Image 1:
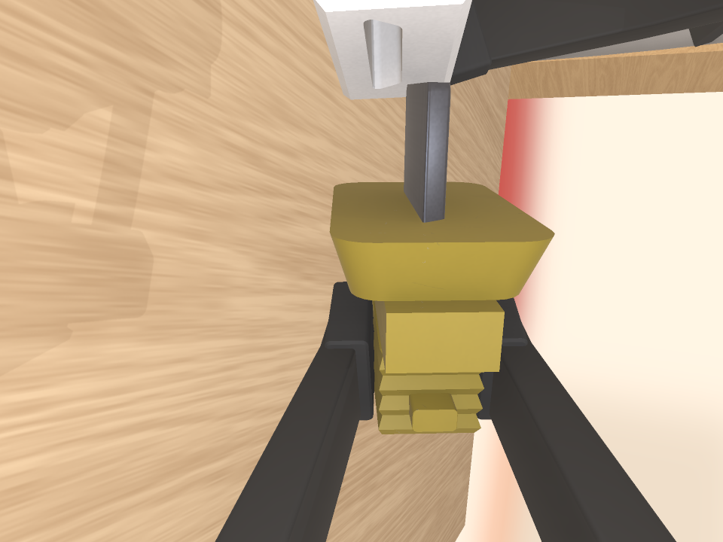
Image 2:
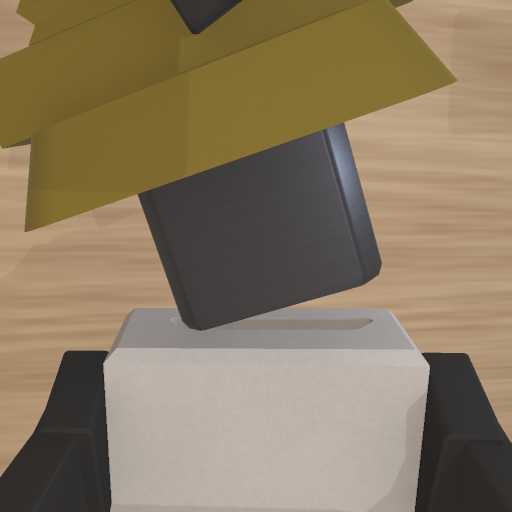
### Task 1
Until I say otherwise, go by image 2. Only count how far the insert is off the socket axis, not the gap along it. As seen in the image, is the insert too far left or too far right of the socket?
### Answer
Too far right

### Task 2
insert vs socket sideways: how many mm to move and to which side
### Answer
1 mm, left

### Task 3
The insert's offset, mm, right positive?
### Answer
1 mm

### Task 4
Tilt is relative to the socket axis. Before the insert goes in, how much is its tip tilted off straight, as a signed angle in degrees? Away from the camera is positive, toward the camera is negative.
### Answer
-1.7°

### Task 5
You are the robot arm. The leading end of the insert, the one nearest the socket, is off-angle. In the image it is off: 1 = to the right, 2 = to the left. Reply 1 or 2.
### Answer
1

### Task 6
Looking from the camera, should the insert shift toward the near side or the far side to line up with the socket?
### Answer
Far side
